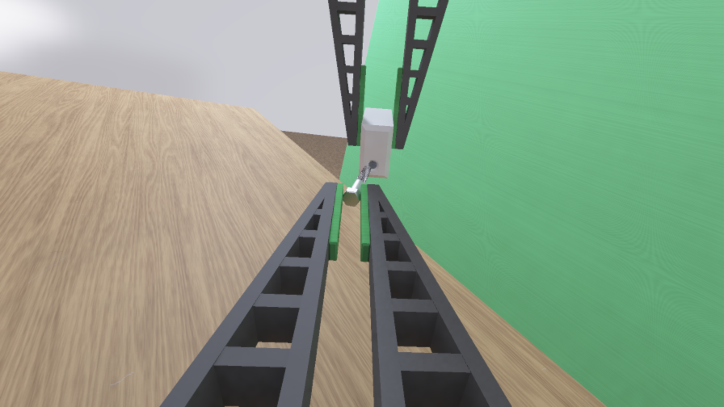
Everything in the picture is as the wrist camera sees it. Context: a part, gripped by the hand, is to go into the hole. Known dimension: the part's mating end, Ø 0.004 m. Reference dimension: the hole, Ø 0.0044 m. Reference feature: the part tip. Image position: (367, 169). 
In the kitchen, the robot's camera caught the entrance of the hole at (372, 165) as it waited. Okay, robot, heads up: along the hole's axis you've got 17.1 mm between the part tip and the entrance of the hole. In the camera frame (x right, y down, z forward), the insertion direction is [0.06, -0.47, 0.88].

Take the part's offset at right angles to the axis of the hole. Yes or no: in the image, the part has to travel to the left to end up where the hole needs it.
No
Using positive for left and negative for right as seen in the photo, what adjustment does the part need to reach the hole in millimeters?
-2.4 mm
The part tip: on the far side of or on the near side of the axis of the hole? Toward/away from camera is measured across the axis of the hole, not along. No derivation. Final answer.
Near side
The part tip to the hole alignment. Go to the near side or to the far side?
Far side
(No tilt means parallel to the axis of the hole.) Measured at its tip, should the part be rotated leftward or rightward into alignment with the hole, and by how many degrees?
Leftward, 8.9°
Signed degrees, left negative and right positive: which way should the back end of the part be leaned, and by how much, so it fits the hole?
+8.9°
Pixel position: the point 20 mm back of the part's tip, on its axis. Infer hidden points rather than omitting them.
(357, 187)
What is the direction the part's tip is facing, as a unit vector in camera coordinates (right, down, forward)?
[0.21, -0.45, 0.87]
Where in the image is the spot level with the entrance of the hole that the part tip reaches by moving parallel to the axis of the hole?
(368, 156)
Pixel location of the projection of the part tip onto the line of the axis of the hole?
(371, 179)
